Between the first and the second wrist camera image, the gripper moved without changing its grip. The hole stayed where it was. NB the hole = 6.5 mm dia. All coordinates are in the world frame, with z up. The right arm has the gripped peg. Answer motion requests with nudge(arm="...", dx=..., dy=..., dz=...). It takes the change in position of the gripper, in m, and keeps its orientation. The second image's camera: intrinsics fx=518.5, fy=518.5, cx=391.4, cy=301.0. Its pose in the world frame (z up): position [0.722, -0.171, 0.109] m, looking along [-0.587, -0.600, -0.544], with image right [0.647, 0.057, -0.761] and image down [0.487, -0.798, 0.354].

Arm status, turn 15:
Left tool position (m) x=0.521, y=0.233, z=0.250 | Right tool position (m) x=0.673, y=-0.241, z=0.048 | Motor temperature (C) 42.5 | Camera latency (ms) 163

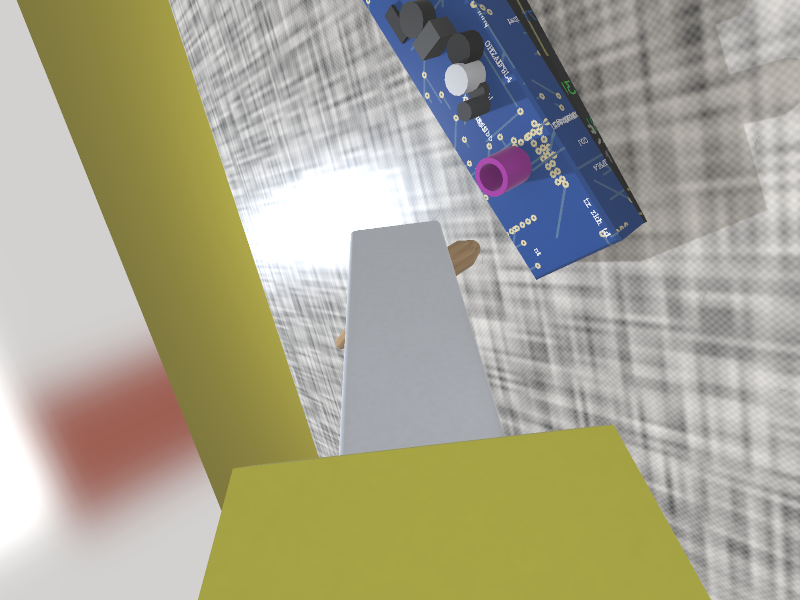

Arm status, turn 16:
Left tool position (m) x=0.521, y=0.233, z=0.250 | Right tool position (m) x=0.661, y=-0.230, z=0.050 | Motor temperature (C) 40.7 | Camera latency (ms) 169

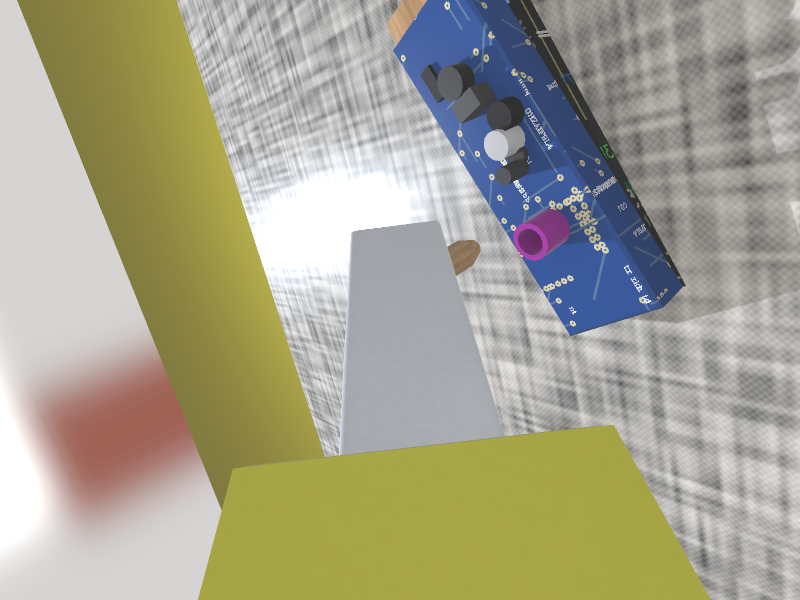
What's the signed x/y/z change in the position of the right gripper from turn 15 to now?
x=-0.012, y=0.011, z=0.002
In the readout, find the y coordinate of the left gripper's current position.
0.233
